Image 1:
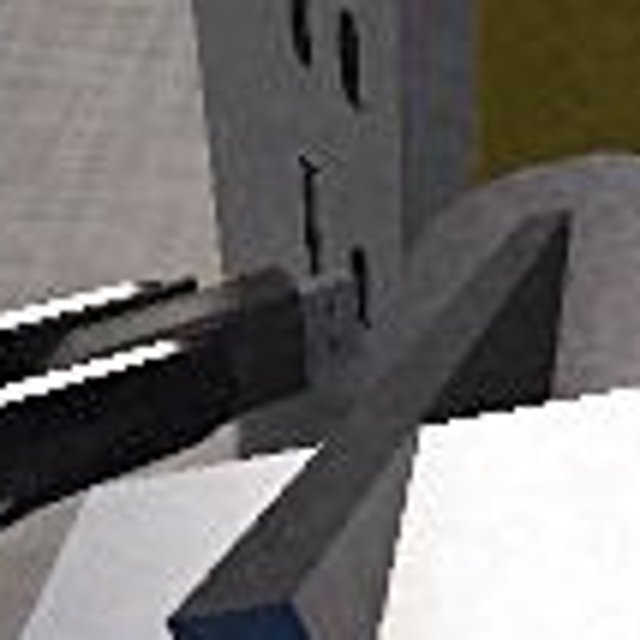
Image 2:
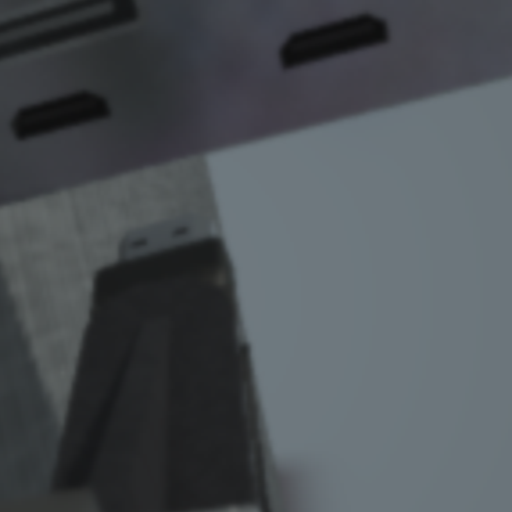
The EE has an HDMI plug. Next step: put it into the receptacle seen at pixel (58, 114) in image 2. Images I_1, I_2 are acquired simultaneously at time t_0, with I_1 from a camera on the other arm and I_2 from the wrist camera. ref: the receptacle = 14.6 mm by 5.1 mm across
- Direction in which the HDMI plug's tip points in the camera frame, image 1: [0.83, -0.35, 0.43]
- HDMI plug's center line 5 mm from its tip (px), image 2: (164,253)
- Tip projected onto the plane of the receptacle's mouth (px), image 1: (417,281)
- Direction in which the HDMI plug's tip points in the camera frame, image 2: [0.05, -0.62, 0.78]
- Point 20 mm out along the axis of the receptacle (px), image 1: (245,330)
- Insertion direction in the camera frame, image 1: [0.79, -0.39, 0.48]
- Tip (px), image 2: (165,232)
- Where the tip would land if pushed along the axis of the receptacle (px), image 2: (165,185)
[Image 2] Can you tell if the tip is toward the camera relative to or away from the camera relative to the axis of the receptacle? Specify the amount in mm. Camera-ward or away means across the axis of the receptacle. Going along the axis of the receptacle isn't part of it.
Away, 11.4 mm
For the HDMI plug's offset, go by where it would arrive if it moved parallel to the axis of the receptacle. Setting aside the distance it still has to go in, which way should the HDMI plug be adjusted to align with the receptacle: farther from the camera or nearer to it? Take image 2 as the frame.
Nearer
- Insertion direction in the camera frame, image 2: [0.02, -0.68, 0.73]
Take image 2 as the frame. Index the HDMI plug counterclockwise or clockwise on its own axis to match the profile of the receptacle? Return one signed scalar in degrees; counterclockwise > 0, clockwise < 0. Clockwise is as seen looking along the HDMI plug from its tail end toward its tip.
-3
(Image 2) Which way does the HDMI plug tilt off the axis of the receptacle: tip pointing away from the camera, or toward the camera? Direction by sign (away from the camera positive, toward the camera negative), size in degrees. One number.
4
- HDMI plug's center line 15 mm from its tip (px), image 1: (255,341)
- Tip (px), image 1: (352,308)
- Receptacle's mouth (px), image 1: (359,285)
